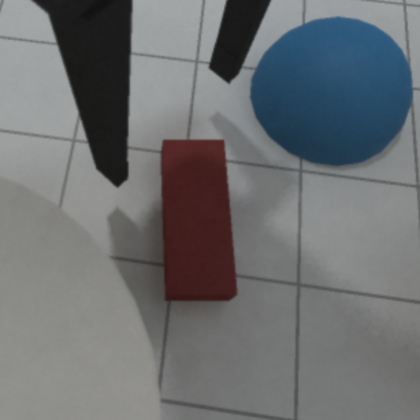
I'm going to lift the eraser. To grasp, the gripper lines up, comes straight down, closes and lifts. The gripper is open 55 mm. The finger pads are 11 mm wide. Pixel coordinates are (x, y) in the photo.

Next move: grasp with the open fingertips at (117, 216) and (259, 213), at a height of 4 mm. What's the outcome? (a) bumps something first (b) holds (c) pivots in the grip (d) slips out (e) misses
b
